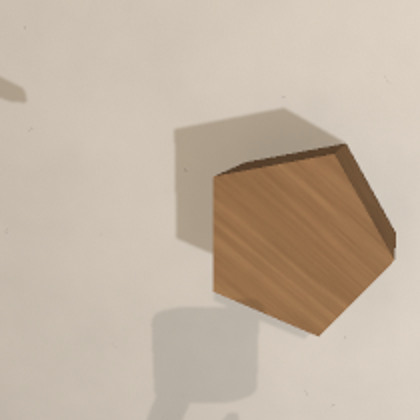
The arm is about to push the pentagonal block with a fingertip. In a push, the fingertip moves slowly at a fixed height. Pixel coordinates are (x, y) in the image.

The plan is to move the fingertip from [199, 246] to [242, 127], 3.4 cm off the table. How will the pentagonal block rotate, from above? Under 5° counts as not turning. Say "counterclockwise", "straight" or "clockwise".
clockwise

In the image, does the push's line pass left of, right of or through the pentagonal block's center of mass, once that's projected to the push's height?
Left of it

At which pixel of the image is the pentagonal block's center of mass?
[304, 233]

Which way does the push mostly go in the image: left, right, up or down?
up
